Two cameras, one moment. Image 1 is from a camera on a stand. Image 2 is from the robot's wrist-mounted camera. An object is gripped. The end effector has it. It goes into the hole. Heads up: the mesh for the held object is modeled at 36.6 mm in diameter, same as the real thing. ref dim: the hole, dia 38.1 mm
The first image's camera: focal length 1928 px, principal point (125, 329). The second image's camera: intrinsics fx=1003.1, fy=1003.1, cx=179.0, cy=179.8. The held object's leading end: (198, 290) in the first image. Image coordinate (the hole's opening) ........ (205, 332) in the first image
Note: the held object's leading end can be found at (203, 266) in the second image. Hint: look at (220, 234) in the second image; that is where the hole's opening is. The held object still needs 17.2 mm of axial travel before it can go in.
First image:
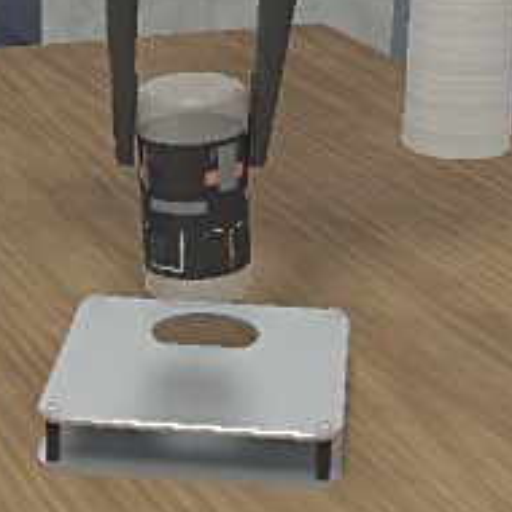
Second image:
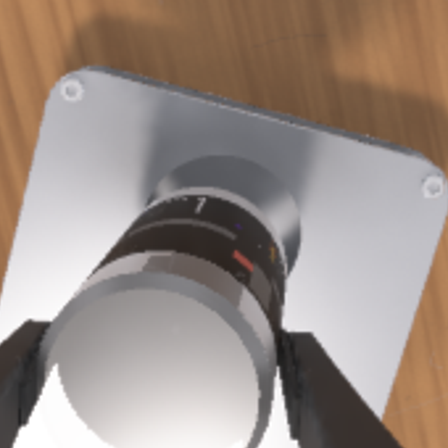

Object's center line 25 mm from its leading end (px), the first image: (195, 222)
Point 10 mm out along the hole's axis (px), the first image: (206, 305)
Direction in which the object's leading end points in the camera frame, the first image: [0.06, 0.92, 0.39]
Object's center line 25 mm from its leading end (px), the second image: (189, 299)
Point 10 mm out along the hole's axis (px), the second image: (219, 244)
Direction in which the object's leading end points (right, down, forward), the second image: [0.13, -0.18, 0.98]
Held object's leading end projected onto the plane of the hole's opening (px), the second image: (206, 247)
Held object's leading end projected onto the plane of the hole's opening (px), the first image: (197, 336)

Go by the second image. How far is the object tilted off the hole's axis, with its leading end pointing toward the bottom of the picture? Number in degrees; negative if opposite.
0

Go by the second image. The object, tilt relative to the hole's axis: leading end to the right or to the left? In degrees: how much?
4 deg right

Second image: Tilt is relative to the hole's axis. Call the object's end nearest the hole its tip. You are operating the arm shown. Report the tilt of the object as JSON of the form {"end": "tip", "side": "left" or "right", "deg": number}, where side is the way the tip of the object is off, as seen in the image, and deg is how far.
{"end": "tip", "side": "right", "deg": 4}

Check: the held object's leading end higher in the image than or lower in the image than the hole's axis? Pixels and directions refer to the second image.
Lower

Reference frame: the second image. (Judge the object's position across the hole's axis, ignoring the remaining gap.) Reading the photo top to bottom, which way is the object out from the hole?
Toward the bottom
